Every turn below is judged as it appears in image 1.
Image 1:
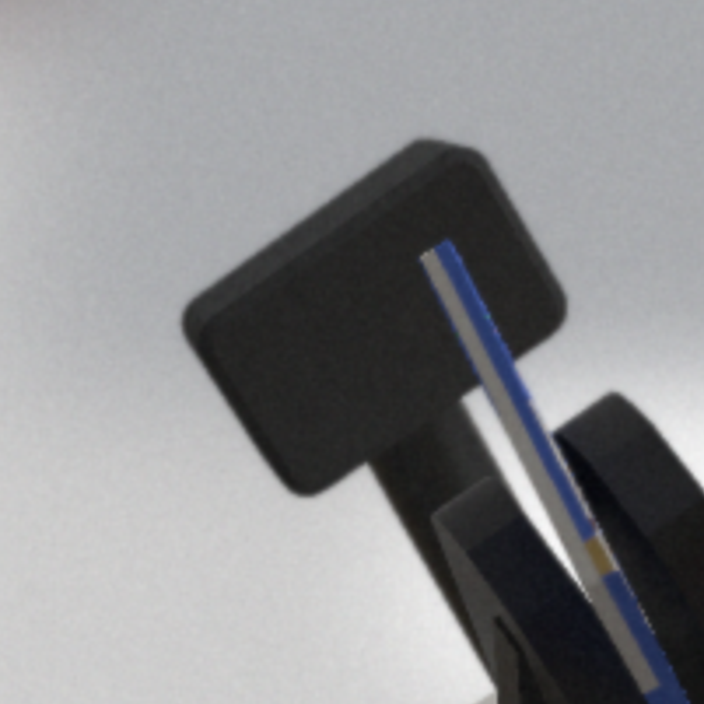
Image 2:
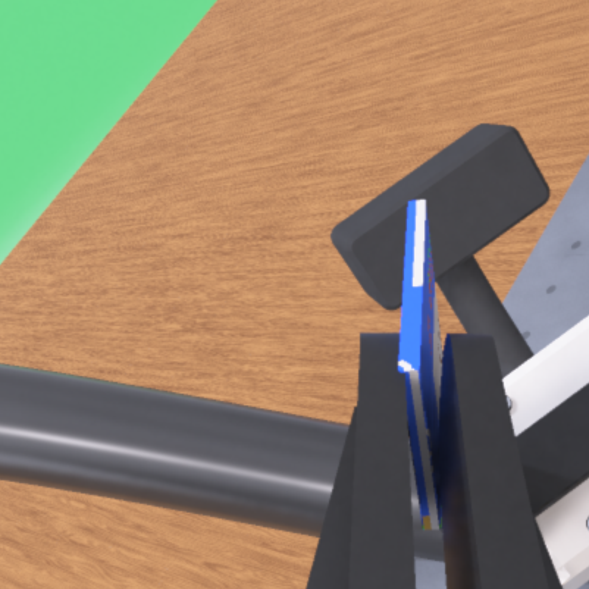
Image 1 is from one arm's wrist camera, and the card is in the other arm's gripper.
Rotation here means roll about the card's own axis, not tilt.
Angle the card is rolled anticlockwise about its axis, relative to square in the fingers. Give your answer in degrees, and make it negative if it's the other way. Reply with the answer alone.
-9
